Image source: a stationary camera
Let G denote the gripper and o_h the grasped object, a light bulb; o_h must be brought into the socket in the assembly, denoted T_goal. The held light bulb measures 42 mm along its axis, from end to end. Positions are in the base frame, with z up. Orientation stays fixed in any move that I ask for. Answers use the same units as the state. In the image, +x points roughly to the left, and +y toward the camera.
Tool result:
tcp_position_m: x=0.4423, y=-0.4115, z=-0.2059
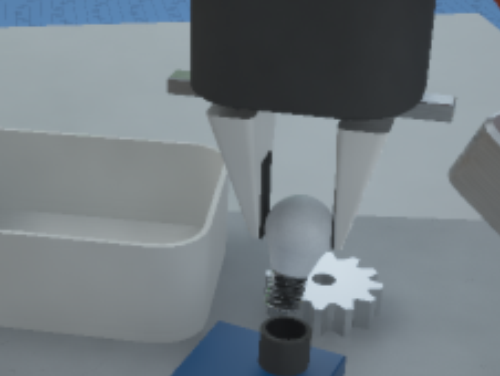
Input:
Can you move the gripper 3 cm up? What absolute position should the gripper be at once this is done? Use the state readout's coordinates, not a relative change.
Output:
x=0.4423, y=-0.4115, z=-0.1759
